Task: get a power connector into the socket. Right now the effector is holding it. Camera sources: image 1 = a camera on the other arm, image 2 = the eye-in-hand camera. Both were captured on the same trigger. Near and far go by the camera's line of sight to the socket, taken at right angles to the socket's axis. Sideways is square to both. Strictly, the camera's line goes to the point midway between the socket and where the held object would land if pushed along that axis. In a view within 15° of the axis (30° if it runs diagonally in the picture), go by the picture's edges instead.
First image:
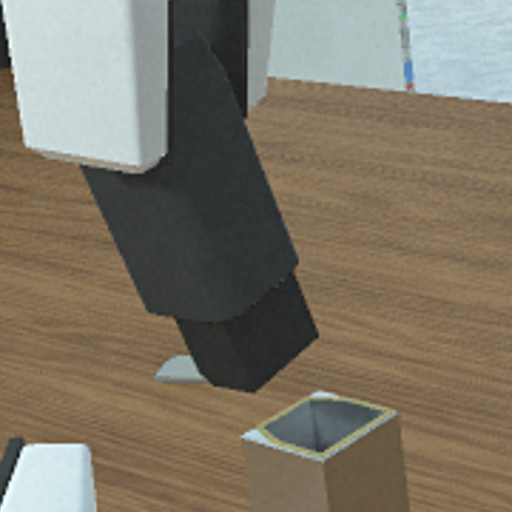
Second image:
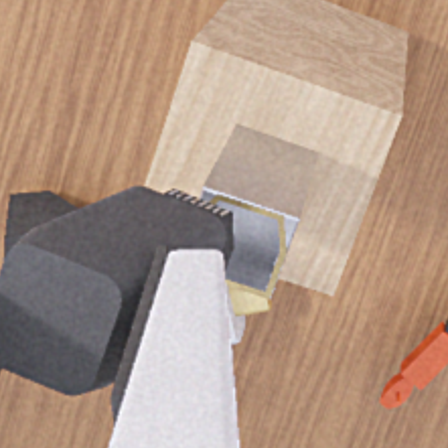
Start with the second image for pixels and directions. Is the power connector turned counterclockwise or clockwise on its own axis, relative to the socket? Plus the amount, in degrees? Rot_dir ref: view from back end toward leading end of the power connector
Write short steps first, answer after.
Across its leading end, its midline runs from [149, 220] to [231, 254]
Matched to the socket, that would run from [149, 220] to [231, 254]
So it's rolled about 0°
Answer: 0 degrees
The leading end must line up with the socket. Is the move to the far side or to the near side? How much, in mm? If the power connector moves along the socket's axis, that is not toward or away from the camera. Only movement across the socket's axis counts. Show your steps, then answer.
The second image: leading end at [190, 237], socket at [236, 244]
The first image: leading end at [255, 360], socket at [320, 422]
Let g be the gap along the axis, d the offset away from the second image's camera, and s the offset to the right in the second image
s ≈ -7.4 mm
In the second image it looks 1.4 mm out along the axis: 0.4 g + 0.92 d + 0.04 s = 1.4
In the first image it looks 10.3 mm out along the axis: 0.9 g - 0.34 d + 0.28 s = 10.3
Solving: g = 12.4 mm, d = -3.6 mm
Answer: Far side, 3.6 mm
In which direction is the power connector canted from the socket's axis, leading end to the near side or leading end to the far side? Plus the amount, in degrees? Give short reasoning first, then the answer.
Leading end at [190, 237]
30 mm back along its center line: [111, 284]
If it were straight, that would be at [149, 317]
The difference has a component of 14.1 px to the near side
At about 6.61 px/mm, that's 14.1 / 6.61 = 2.1 mm
Its back end leans asin(2.1 / 30) = 4° that way, so its leading end points to the far side
Answer: Far side, 4 degrees
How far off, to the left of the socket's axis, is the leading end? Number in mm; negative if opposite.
7.4
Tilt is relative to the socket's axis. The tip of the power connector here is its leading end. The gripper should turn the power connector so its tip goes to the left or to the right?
So the tip goes to the left.
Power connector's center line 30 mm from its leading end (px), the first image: [176, 176]
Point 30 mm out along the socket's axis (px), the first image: [293, 234]
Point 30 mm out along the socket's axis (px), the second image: [206, 319]
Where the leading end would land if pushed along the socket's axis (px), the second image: [204, 210]
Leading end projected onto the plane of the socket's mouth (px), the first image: [267, 436]
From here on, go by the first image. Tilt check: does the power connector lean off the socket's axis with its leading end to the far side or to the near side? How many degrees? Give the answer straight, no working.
Far side, 5 degrees
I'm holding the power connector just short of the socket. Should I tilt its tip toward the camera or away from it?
Toward the camera.
